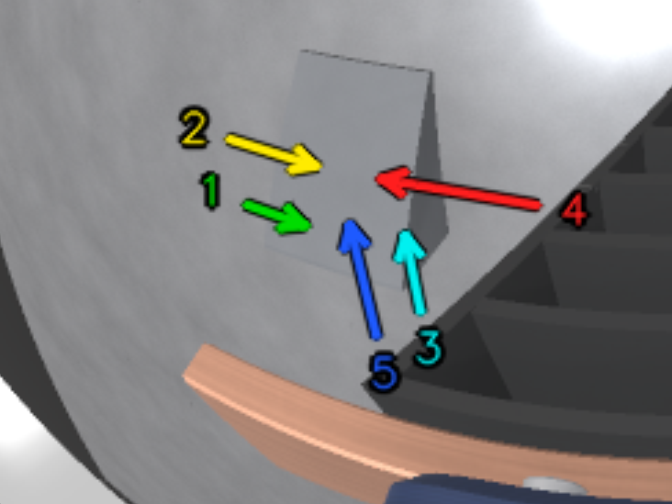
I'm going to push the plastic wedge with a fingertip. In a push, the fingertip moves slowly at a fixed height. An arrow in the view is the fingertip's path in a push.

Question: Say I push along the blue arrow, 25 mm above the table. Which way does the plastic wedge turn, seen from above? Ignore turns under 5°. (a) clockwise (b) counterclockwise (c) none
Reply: c
